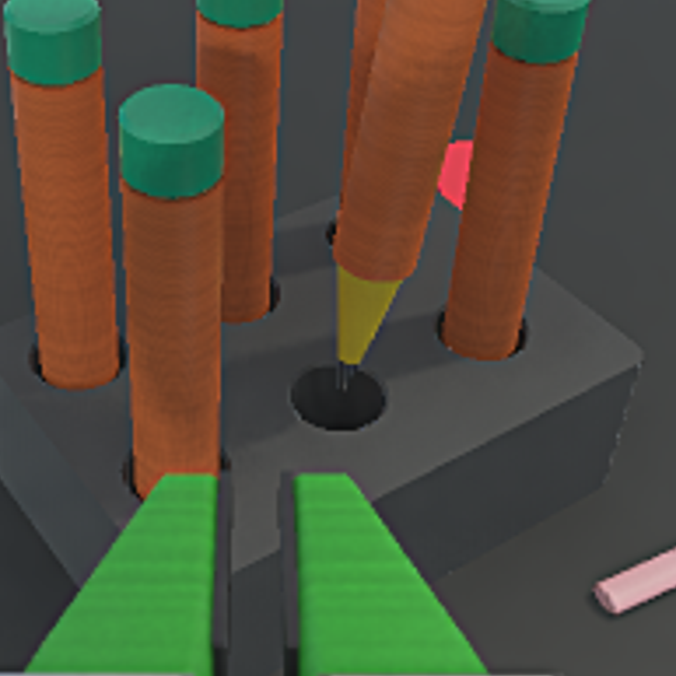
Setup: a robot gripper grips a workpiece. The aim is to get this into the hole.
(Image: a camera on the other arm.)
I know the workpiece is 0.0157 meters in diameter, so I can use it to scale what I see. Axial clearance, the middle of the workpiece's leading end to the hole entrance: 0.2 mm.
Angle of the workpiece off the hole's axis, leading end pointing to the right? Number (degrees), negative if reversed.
-6.1
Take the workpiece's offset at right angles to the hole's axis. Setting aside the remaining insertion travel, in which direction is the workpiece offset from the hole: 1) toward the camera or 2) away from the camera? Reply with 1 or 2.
2
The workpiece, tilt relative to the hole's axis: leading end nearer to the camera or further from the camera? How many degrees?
2.6 degrees nearer
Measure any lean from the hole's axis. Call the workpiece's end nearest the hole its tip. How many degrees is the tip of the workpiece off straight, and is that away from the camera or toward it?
2.6°, toward the camera
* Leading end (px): (342, 387)
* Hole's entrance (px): (338, 394)
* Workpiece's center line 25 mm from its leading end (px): (366, 288)
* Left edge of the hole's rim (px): (290, 389)
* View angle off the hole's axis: 46.3 degrees
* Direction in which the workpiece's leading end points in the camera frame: [-0.14, 0.75, 0.64]
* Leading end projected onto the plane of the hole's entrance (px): (342, 388)
